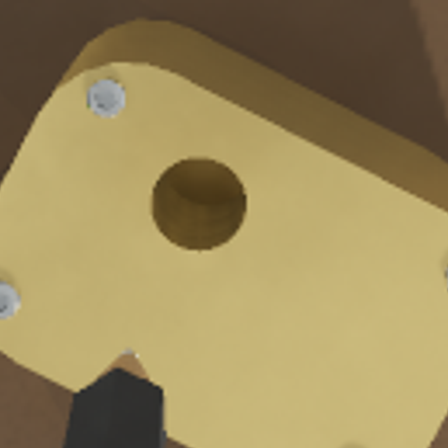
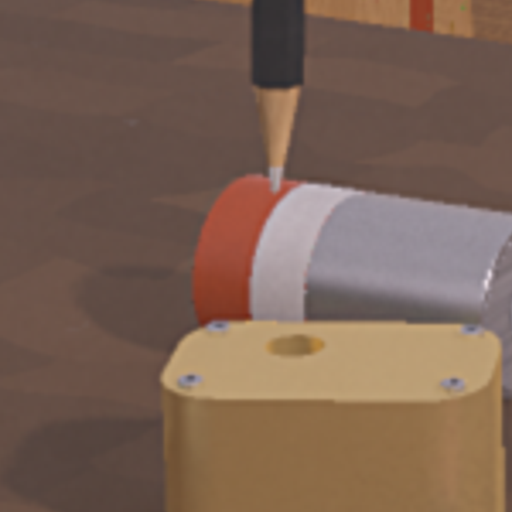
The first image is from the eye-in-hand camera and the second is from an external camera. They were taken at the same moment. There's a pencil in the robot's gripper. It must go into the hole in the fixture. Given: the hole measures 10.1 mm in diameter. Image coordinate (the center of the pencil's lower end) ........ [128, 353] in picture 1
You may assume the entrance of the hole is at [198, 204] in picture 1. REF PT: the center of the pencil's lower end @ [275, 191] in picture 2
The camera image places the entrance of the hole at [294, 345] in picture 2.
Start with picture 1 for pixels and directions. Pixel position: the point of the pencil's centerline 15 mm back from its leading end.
[121, 404]
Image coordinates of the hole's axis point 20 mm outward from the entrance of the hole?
[187, 250]
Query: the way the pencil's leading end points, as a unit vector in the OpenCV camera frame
[-0.11, -0.13, 0.99]
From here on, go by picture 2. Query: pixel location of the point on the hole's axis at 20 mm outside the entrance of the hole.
[291, 230]
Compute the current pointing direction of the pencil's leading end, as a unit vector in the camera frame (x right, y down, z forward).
[-0.04, 0.98, 0.18]
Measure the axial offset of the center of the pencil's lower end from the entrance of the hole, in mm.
29.6
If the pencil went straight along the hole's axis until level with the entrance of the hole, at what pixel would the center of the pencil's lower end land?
[279, 364]
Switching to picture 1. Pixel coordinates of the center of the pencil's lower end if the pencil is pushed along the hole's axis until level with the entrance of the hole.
[152, 271]
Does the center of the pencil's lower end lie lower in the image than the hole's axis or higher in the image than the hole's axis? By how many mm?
7.2 mm lower
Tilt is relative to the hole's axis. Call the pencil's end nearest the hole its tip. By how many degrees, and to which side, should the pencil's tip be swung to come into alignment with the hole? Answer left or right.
3 degrees, right
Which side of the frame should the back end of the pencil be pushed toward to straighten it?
Left
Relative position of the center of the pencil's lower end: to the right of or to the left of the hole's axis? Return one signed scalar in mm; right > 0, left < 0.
-5.0
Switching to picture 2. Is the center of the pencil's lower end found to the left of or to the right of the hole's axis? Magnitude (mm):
2.5 mm left
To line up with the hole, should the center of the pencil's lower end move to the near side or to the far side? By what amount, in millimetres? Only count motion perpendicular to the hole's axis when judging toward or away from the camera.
8.4 mm to the far side
